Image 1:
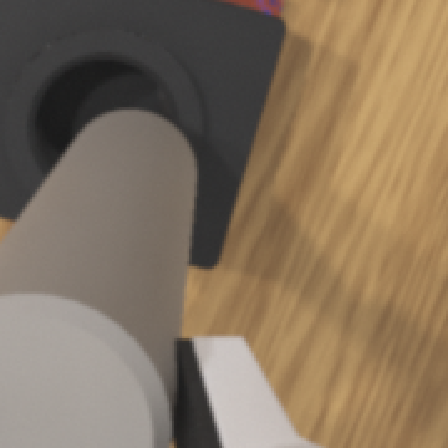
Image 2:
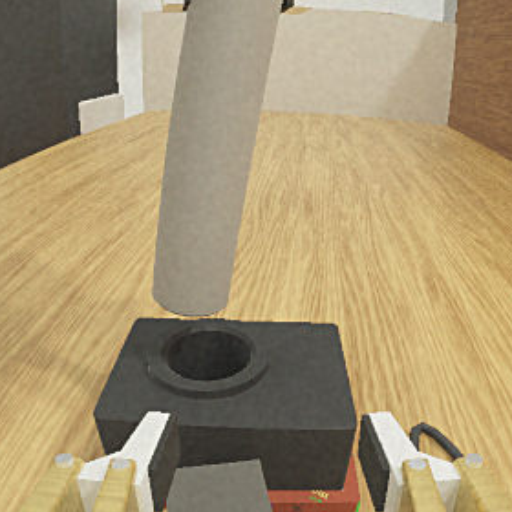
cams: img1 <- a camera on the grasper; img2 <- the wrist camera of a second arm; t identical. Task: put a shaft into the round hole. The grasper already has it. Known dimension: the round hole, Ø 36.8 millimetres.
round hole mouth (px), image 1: (103, 128)
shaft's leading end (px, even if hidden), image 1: (131, 171)
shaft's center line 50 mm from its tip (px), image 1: (109, 229)
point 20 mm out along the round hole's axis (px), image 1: (107, 143)
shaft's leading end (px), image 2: (189, 300)
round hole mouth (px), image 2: (208, 350)
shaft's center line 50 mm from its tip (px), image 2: (205, 181)
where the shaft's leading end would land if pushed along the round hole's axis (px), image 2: (192, 343)
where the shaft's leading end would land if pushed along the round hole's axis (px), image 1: (125, 152)
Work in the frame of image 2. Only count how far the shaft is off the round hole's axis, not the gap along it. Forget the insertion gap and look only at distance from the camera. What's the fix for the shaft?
Move it toward the camera.
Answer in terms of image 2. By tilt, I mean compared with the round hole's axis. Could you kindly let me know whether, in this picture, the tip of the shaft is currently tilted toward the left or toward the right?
The tip is tilted toward the left.
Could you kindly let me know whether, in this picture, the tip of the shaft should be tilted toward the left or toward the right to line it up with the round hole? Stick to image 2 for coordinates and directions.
The tip should be tilted toward the right.
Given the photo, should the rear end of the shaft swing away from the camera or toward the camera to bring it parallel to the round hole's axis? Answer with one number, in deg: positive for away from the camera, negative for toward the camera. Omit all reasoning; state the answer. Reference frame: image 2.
-0.8
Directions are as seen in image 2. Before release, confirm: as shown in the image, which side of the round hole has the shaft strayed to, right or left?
Left
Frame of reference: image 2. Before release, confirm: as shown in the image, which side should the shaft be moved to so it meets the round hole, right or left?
Right
